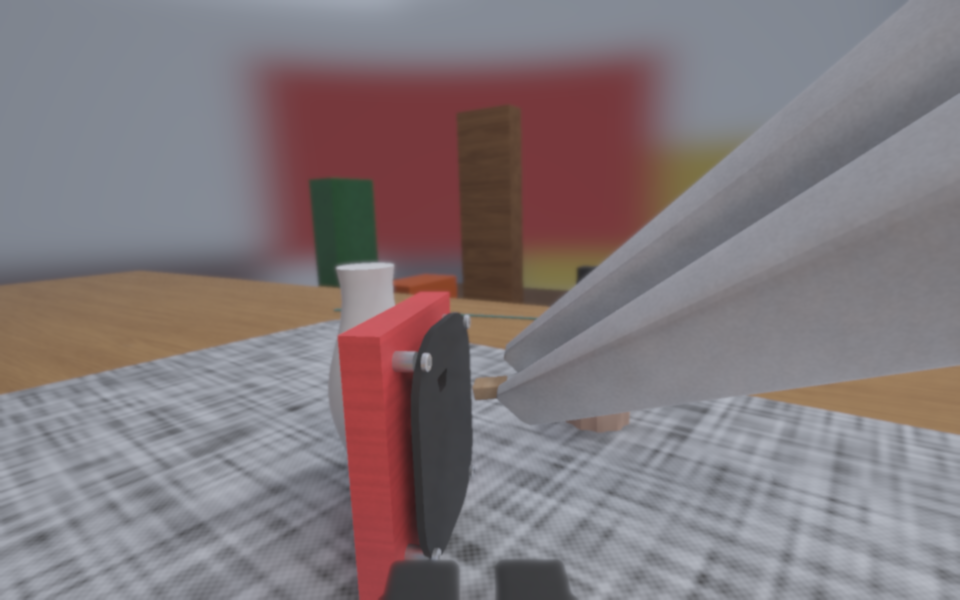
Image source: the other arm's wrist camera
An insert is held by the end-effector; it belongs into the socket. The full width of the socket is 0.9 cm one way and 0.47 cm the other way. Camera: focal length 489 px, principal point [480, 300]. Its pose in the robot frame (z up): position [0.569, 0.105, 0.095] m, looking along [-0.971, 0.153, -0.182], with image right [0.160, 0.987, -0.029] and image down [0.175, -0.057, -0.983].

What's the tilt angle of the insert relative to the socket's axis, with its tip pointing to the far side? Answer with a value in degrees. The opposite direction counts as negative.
-4
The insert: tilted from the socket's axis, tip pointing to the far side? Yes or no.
No
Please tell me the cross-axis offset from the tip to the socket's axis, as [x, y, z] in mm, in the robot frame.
[4.9, -1.9, 4.2]
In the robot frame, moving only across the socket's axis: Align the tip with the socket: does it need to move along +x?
Yes
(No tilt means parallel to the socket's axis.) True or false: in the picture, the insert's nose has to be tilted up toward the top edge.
True
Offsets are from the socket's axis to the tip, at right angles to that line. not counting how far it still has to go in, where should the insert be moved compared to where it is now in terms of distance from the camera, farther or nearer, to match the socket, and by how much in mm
nearer, 6.4 mm
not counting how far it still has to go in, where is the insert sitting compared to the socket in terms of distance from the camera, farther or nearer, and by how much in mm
farther, 6.4 mm
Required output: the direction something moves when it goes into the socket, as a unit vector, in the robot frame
[-0.36, -0.93, 0.00]
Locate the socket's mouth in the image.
[442, 381]
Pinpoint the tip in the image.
[474, 390]
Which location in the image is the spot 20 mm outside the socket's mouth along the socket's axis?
[516, 384]
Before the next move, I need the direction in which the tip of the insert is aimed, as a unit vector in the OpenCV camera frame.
[-0.99, 0.10, 0.12]
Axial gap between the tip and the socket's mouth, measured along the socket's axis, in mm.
7.6 mm
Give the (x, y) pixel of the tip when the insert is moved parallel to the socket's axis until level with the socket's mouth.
[448, 388]
